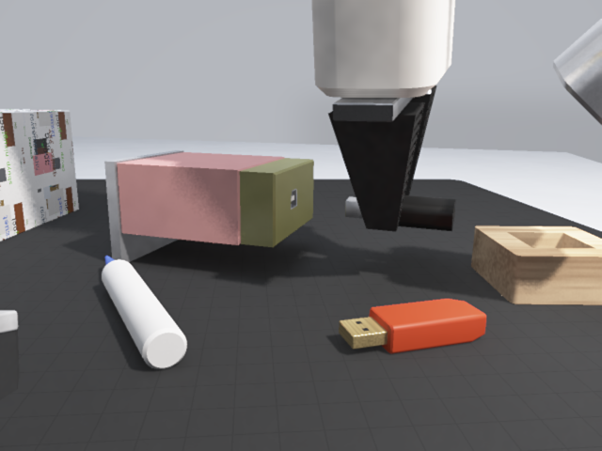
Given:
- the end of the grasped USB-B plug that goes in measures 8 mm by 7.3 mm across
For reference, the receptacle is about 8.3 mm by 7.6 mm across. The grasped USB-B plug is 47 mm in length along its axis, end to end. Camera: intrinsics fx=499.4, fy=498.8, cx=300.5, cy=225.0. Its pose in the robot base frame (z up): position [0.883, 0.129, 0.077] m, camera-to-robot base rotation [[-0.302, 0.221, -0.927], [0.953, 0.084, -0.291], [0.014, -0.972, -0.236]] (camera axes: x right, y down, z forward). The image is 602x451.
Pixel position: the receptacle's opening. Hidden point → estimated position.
[294, 198]
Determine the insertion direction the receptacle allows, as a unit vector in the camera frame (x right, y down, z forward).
[-0.95, -0.08, 0.29]
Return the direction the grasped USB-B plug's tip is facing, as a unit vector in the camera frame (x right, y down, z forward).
[-0.94, -0.09, 0.33]
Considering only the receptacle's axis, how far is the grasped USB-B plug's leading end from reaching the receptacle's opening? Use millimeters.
25.3 mm
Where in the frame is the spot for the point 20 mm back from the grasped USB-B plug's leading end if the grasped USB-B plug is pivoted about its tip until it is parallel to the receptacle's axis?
[391, 209]
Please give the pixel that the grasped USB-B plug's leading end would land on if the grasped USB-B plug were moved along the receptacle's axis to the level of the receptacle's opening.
[294, 202]
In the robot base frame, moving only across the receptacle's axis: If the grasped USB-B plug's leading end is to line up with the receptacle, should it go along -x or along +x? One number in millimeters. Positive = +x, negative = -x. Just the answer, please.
1.4
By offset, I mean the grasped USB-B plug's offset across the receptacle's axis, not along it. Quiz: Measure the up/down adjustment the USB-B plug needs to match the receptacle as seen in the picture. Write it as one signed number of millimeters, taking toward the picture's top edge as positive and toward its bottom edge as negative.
+1.8 mm
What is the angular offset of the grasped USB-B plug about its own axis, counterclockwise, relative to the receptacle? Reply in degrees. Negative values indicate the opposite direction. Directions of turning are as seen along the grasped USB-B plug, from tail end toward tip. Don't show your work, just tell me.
10.7
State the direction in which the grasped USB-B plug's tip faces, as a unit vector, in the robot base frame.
[-0.05, -1.00, 0.00]
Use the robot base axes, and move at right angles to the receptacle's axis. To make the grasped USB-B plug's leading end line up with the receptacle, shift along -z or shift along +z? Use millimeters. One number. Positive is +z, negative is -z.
2.1
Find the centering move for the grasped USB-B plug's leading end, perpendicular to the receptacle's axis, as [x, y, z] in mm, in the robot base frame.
[1.4, 0.0, 2.1]
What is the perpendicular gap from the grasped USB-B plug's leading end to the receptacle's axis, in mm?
2.5
